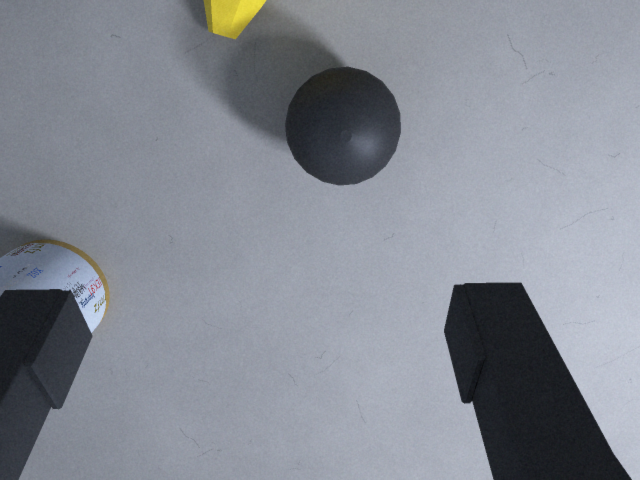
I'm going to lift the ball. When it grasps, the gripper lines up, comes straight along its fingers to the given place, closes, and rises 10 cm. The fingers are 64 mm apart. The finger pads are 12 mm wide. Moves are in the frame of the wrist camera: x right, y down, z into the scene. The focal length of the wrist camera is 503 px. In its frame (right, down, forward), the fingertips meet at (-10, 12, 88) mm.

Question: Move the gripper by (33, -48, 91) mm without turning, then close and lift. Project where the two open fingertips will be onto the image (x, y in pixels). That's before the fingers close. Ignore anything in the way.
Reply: (295, 141) and (475, 138)

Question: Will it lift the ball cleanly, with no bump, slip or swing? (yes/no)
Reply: no

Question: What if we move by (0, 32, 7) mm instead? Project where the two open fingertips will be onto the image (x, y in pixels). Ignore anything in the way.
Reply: (101, 477) and (438, 473)

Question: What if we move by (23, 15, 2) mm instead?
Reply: (219, 391) and (574, 386)

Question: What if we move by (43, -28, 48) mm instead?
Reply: (323, 184) and (559, 181)

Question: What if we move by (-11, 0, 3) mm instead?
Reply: (29, 310) and (383, 305)

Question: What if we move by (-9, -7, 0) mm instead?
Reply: (30, 272) and (394, 266)

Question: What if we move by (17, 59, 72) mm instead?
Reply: (243, 463) and (443, 460)

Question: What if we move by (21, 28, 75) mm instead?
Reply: (257, 367) and (454, 364)

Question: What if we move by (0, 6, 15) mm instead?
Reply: (118, 329) and (429, 324)
